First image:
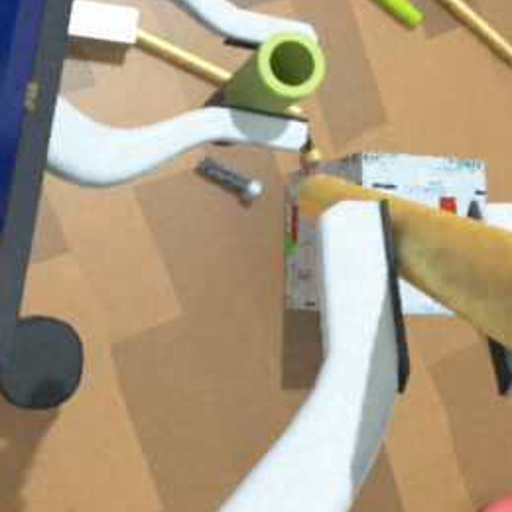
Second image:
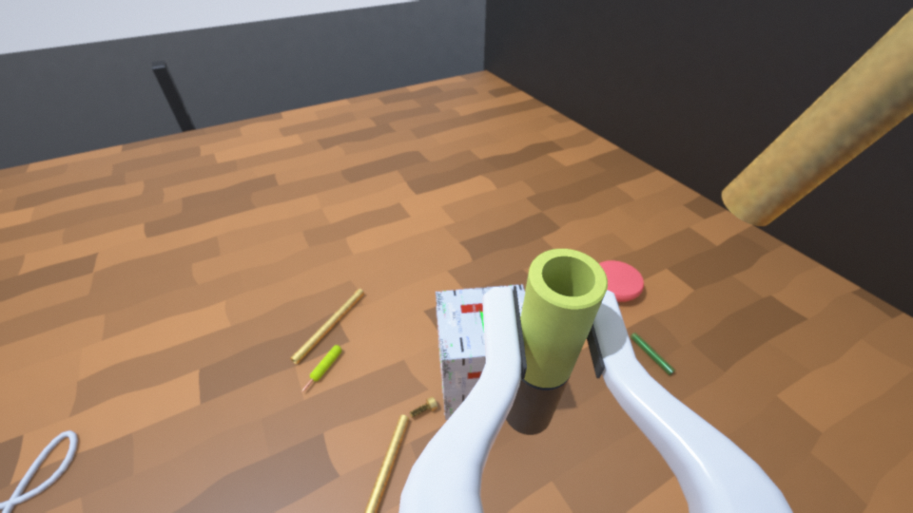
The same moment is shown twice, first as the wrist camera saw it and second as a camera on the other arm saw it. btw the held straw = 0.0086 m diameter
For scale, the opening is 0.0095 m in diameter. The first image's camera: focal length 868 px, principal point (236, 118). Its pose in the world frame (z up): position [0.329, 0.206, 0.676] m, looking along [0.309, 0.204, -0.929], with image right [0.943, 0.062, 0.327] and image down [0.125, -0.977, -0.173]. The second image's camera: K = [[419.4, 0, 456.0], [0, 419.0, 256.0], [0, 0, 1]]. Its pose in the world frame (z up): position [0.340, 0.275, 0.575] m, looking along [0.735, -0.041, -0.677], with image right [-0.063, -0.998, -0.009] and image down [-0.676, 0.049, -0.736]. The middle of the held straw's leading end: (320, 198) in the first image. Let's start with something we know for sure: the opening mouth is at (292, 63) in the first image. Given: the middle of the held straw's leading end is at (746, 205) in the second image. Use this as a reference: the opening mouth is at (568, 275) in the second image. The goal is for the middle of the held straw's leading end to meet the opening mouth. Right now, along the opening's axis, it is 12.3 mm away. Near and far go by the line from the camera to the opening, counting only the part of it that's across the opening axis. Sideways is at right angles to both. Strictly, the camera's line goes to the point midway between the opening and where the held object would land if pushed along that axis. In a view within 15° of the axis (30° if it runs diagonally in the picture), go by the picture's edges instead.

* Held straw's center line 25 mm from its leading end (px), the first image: (349, 212)
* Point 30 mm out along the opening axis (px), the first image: (346, 18)
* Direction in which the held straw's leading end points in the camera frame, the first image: [-0.08, 0.01, 1.00]
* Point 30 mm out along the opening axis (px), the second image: (614, 124)
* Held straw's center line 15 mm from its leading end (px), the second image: (830, 133)
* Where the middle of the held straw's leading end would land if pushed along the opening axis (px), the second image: (712, 255)
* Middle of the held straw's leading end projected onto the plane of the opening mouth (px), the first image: (299, 204)

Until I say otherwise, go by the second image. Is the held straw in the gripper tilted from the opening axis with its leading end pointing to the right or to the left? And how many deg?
14 deg left

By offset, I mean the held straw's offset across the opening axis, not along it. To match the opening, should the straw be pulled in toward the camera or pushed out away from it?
Pulled in

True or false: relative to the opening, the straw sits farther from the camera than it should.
True

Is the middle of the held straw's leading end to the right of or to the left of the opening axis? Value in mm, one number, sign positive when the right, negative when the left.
20

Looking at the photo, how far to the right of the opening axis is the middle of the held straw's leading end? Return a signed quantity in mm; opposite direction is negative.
20

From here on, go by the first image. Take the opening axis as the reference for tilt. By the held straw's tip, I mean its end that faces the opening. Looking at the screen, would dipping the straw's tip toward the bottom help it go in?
Yes

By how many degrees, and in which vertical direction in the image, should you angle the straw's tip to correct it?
5° down
